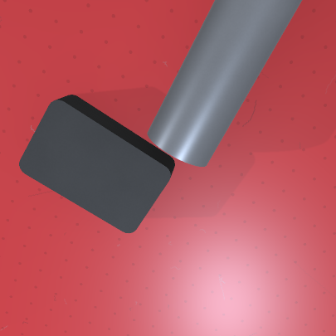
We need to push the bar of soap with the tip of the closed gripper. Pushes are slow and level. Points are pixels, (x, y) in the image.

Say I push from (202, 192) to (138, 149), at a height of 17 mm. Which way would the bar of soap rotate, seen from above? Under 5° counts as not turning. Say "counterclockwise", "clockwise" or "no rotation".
counterclockwise
